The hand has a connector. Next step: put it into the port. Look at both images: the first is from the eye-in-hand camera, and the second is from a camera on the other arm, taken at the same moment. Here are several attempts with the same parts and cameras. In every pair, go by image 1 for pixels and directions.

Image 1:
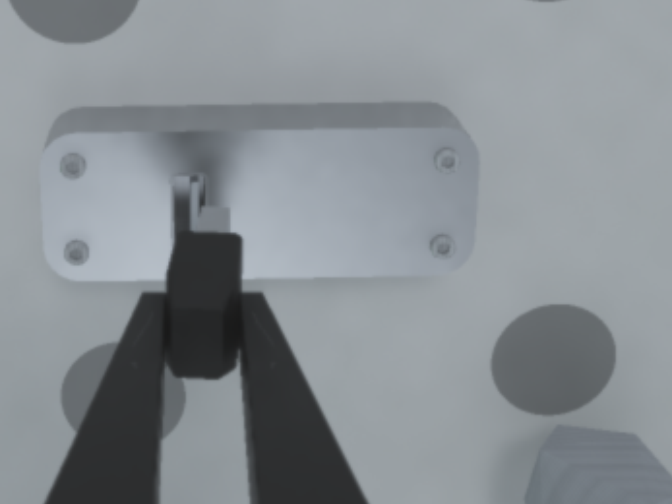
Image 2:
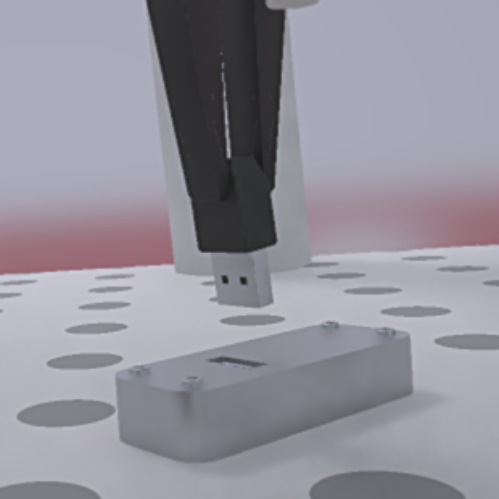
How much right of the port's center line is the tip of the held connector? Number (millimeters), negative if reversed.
3.9

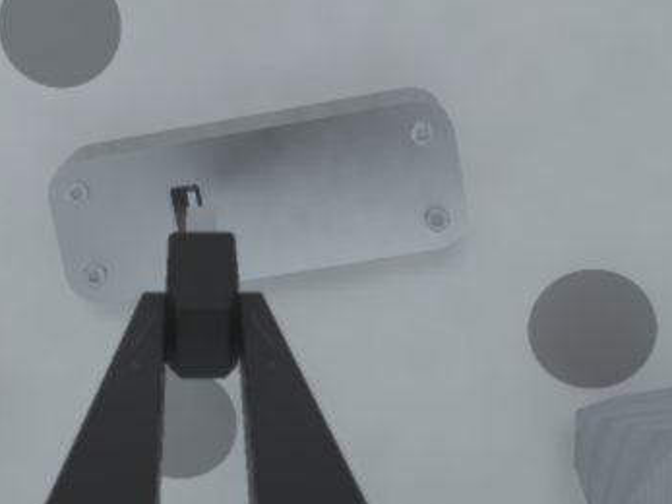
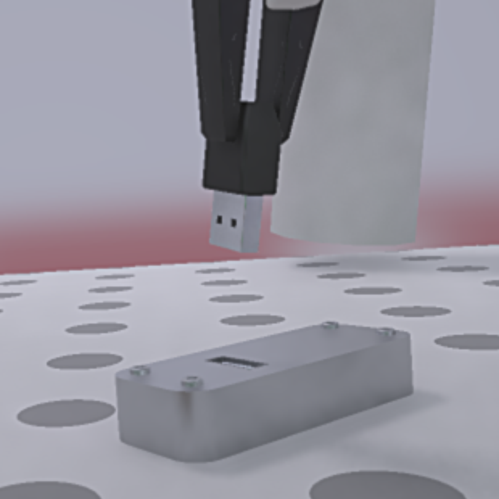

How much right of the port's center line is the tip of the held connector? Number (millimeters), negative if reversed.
2.6

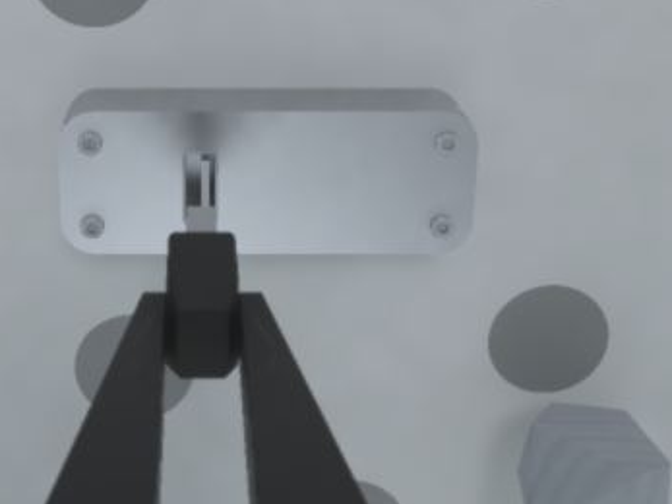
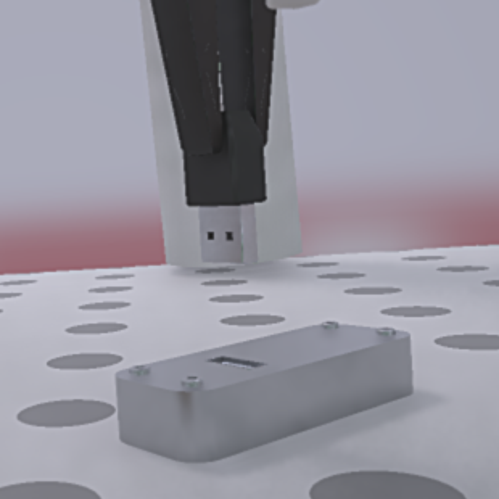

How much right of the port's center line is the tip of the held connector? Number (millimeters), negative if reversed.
0.0

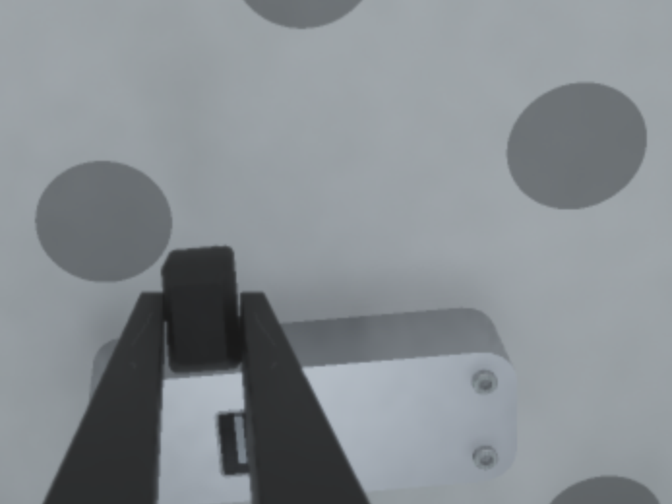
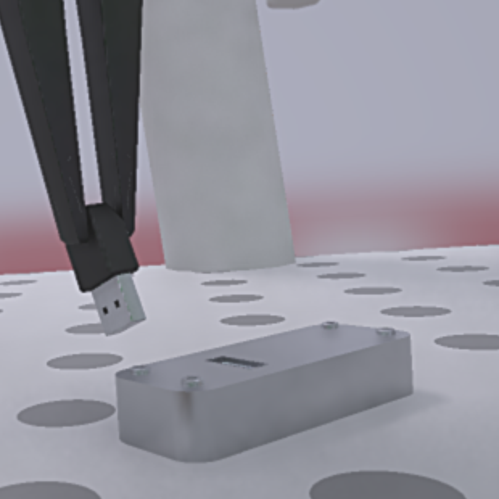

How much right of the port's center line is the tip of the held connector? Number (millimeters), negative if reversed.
-3.1
